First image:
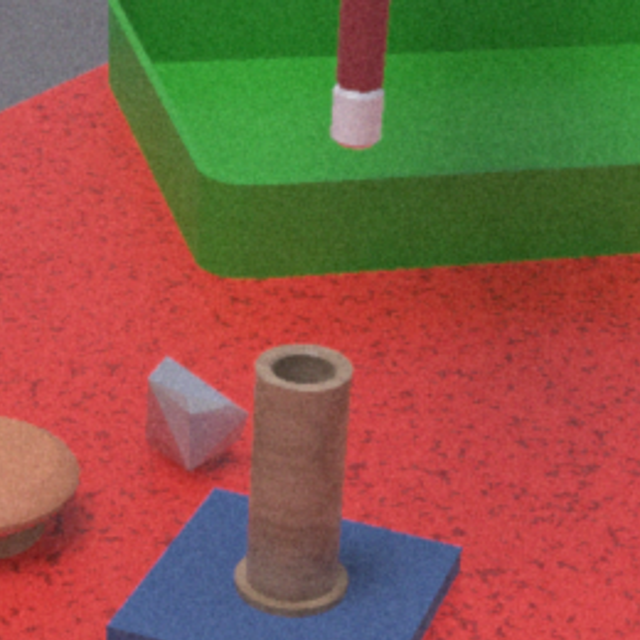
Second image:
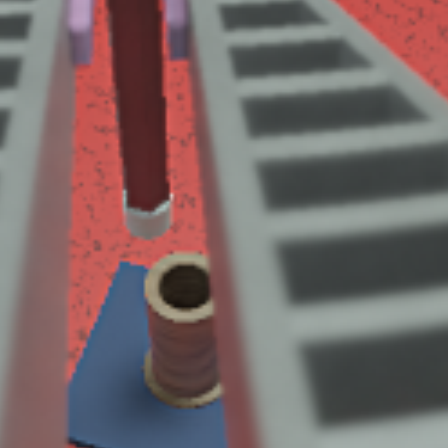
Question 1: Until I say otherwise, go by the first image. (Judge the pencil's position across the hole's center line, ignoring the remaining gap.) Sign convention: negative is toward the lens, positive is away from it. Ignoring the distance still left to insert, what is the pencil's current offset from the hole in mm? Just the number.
7.5
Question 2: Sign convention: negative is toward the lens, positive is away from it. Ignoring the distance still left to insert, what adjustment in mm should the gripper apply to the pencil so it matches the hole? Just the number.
-7.5
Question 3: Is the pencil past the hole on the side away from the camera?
Yes
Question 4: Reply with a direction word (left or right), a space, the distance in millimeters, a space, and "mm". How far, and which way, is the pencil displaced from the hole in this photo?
right 6.1 mm
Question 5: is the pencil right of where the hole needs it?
yes
